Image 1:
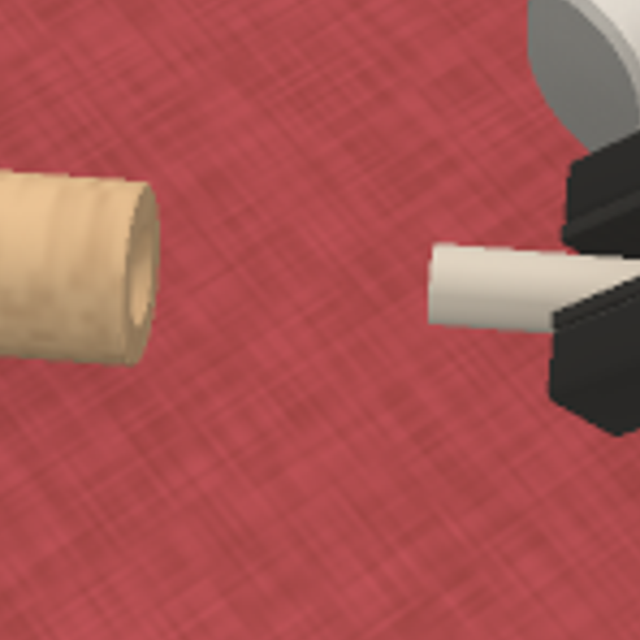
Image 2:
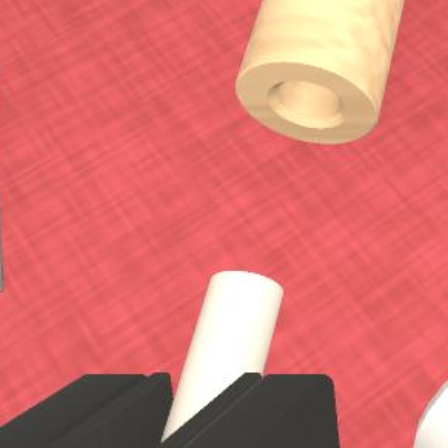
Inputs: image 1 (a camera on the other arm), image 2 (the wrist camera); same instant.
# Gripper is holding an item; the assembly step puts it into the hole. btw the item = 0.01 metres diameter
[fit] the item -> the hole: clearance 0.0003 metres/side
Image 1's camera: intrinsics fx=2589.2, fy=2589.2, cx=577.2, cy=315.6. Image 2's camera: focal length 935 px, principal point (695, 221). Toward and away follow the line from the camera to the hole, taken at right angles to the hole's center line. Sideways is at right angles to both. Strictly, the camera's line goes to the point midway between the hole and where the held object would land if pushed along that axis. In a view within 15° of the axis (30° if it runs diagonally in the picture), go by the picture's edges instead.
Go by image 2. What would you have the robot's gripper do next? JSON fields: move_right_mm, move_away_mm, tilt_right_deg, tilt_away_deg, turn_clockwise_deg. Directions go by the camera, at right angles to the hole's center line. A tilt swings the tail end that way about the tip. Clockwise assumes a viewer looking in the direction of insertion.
{"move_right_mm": 1.4, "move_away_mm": 2.8, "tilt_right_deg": 0, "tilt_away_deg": 0, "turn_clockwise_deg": 0}
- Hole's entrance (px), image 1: (141, 274)
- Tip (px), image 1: (432, 284)
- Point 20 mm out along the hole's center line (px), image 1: (300, 287)
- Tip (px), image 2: (247, 286)
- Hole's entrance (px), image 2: (307, 105)
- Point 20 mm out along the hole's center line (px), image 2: (280, 203)
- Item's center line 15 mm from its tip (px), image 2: (220, 382)
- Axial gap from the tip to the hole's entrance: 37 mm
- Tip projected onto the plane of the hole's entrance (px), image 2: (301, 93)
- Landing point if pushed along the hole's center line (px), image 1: (138, 261)
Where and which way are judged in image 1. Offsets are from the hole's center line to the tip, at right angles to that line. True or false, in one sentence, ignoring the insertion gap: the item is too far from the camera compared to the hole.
False, it is not too far from the camera.
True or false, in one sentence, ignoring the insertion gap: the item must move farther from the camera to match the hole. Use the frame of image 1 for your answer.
True, it must move farther from the camera.
